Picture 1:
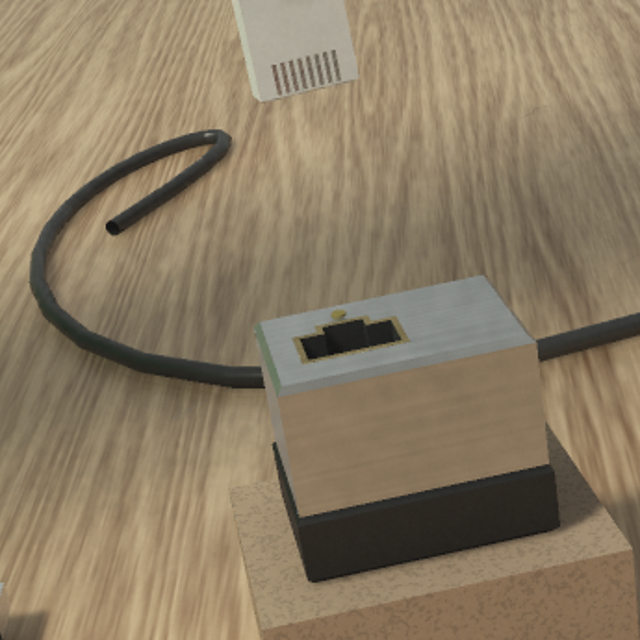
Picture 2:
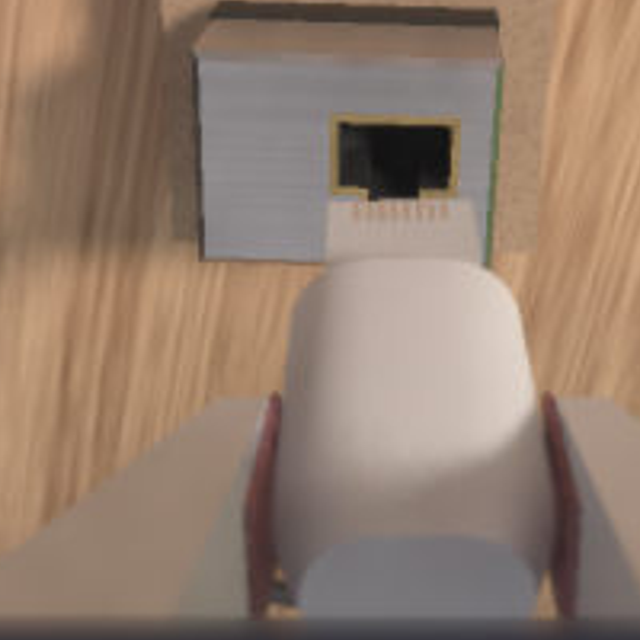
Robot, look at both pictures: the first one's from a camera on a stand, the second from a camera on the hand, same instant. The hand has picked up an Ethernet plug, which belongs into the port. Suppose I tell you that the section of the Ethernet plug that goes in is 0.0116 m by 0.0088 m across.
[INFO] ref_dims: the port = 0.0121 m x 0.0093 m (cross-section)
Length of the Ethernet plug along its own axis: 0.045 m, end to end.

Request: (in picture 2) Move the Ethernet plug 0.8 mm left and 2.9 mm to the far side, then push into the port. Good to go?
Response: Not yet. Tilt the Ethernet plug's back end 7 degrees to the near side, pivoting on its leading end. Roll it 2 degrees clockwise, as seen from its back end. Then make that move, and slide it straight in.
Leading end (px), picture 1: [305, 88]
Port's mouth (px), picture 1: [350, 339]
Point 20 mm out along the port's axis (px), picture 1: [326, 191]
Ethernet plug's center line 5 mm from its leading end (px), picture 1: [296, 45]
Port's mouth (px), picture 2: [394, 156]
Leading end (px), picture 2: [400, 236]
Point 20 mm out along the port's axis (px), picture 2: [391, 217]
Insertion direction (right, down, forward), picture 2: [0.02, -0.45, 0.89]
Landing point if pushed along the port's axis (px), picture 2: [403, 129]
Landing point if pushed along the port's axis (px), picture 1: [348, 350]
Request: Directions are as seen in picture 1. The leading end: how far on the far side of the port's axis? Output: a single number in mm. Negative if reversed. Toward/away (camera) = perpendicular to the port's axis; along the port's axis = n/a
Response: -3.0
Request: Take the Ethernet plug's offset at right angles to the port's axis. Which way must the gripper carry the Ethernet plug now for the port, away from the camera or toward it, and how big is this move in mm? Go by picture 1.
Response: Away from the camera, 3.0 mm.
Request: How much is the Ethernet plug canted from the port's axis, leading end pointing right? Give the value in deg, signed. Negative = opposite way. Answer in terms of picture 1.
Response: 3
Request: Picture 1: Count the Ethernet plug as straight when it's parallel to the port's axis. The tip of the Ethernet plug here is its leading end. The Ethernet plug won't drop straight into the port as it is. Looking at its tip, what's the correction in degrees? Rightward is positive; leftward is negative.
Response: -3°
